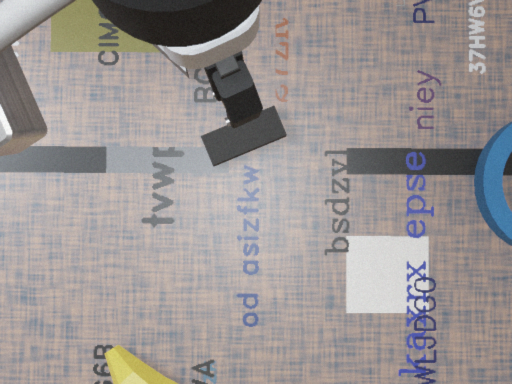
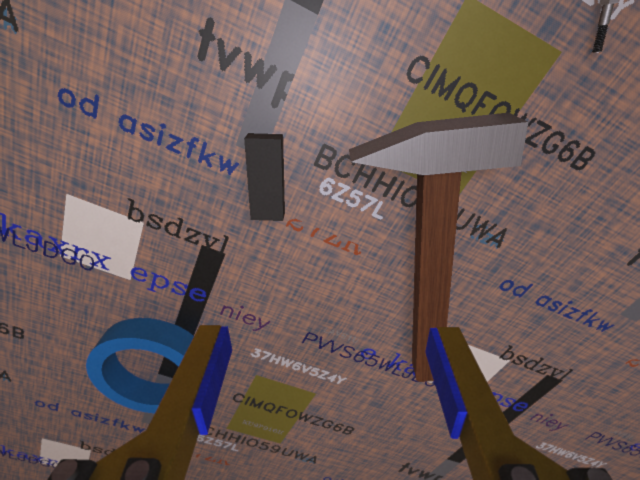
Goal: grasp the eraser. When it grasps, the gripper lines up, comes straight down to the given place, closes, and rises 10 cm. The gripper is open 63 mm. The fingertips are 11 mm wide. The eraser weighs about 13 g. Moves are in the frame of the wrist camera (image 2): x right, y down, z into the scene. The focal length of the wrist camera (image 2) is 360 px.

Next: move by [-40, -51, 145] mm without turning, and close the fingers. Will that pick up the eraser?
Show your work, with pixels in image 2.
Open fingertips: [224, 213] and [311, 213]
Their height above the table: 2 mm
Way in: clear.
The fingers overlap it by 10 mm from their tips.
Width at the pads: 22 mm
Once gripped, the pads press on it head-on.
Weight: about 13 g
Center of mass: [266, 178], 27 mm horizontally from the middle of where it's gripped
The pads can hold that.
Answer: Yes

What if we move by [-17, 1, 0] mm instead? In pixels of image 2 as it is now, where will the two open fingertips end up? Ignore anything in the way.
[177, 341] and [373, 342]

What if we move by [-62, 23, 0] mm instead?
[38, 409] and [232, 411]

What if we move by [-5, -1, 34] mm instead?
[239, 313] and [391, 314]

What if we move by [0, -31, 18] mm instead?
[242, 240] and [412, 240]
